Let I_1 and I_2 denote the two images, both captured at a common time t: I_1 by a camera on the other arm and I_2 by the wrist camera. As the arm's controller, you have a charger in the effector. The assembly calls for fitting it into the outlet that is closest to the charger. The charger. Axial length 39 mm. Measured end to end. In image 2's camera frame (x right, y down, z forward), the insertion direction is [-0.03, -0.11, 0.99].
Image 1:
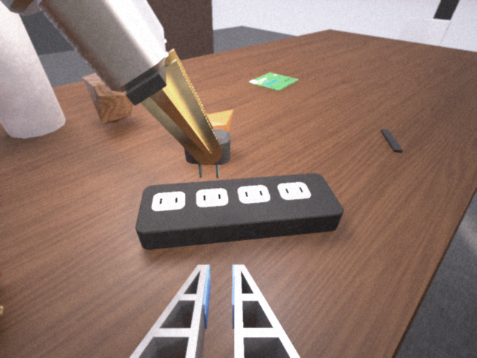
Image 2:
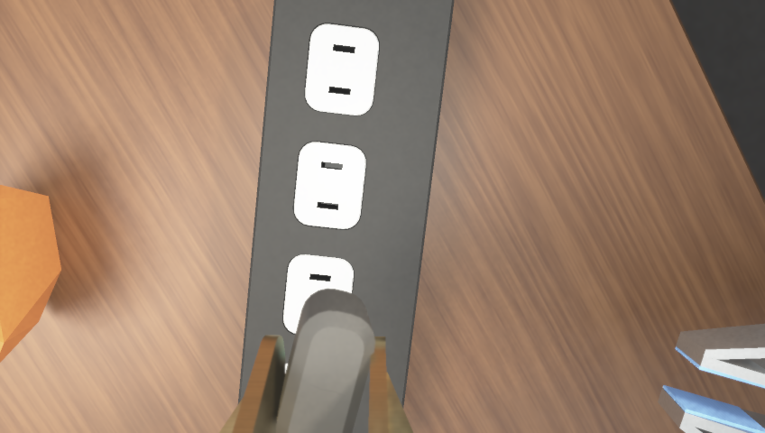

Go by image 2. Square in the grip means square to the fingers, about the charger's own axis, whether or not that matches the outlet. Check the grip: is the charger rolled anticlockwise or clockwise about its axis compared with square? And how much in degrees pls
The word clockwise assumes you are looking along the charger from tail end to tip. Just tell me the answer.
Clockwise, 14°
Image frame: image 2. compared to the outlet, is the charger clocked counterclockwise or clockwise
clockwise
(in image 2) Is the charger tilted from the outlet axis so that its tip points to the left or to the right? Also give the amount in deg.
Left, 5°
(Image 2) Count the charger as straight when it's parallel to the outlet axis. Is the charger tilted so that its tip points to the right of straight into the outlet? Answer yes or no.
no
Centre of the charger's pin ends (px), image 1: (209, 175)
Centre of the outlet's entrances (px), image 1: (212, 197)
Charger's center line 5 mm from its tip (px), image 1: (209, 170)
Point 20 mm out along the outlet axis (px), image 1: (210, 178)
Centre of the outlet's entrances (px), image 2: (318, 296)
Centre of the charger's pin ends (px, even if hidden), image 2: (323, 327)
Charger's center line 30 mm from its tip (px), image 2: (325, 373)
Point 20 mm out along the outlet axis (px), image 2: (311, 315)
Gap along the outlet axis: 26.6 mm
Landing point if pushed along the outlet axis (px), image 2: (330, 301)
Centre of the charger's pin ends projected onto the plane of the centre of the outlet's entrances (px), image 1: (210, 200)
